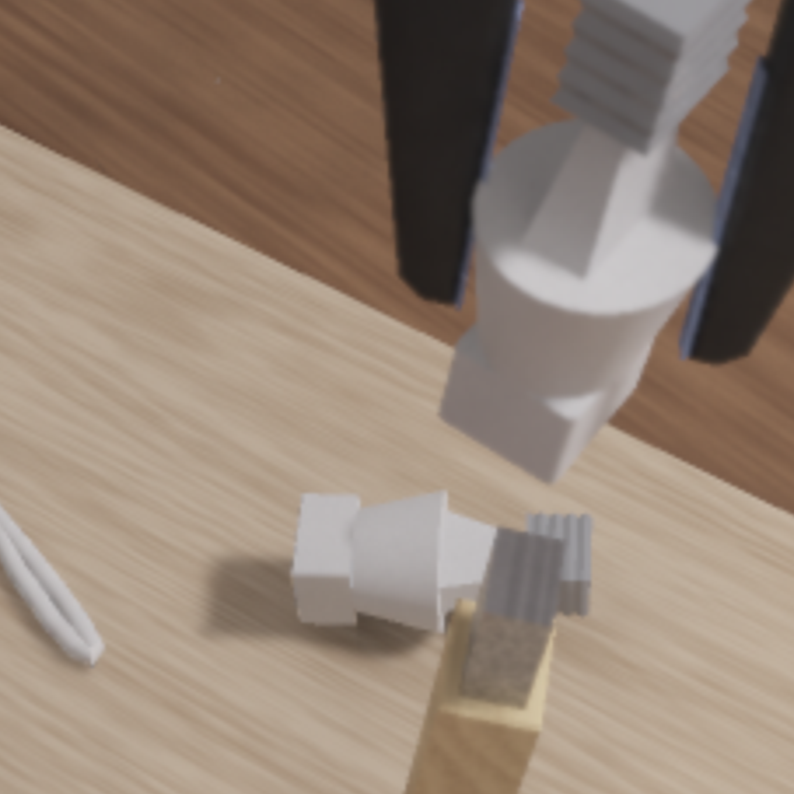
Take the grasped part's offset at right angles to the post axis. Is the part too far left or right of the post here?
left

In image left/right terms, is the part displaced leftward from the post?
Yes

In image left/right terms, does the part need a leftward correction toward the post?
No

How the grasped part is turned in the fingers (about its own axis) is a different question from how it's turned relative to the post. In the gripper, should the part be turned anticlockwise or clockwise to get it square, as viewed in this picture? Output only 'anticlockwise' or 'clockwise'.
anticlockwise

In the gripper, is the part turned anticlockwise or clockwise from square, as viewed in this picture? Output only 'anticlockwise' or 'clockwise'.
clockwise

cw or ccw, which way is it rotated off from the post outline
cw

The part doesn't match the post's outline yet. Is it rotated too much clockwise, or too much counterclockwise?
It's rotated too much clockwise.

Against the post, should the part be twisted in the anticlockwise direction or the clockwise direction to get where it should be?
anticlockwise

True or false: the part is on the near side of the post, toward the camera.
True

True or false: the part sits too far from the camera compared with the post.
False

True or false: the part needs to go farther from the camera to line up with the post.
True
